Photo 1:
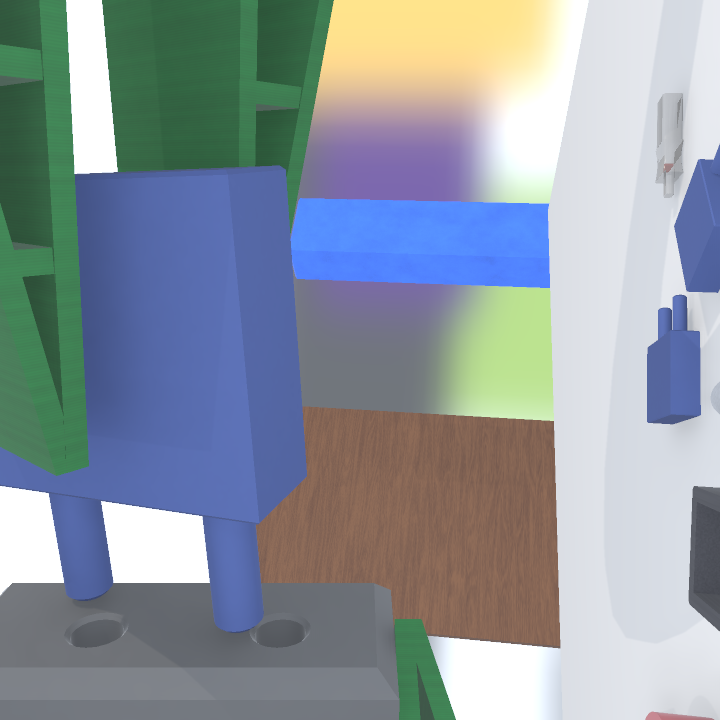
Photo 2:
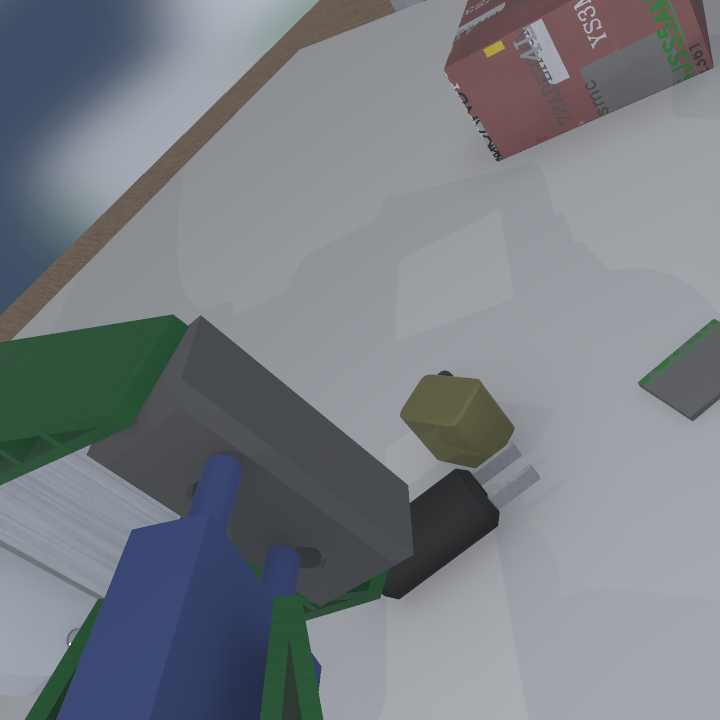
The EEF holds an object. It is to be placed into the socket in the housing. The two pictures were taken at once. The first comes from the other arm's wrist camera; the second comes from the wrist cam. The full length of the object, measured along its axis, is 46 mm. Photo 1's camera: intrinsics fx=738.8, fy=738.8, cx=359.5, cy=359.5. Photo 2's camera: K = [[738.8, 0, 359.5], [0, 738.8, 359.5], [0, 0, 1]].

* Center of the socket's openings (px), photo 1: (188, 629)
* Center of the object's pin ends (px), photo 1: (162, 605)
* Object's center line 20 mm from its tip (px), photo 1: (139, 435)
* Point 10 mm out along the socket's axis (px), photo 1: (183, 542)
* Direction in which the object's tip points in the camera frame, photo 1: [0.04, 0.96, 0.27]
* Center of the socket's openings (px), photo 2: (259, 529)
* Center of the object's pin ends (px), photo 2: (255, 511)
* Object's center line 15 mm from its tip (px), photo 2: (234, 602)
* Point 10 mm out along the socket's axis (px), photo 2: (251, 586)
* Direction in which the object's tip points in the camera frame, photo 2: [0.07, -0.60, 0.80]
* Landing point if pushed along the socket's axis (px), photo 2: (256, 506)
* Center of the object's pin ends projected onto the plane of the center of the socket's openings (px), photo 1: (162, 613)
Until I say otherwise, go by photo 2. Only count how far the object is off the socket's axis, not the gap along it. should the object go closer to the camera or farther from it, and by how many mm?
farther from the camera, 4.7 mm
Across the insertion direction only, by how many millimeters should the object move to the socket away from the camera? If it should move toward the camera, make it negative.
+4.7 mm
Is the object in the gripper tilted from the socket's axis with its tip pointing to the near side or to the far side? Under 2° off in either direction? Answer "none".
none
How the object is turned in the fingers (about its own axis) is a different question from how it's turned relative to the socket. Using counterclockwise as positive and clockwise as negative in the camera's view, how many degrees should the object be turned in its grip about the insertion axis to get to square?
-19°
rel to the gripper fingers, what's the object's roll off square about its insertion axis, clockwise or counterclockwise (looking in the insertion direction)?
counterclockwise
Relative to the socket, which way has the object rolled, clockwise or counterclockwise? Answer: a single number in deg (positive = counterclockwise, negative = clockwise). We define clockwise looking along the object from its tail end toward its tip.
-21
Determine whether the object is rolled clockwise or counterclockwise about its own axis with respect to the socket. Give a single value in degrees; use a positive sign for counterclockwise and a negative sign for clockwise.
-21
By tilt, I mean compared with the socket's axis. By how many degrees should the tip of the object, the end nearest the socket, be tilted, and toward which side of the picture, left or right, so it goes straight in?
4° to the left
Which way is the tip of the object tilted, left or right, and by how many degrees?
Right, 4 degrees
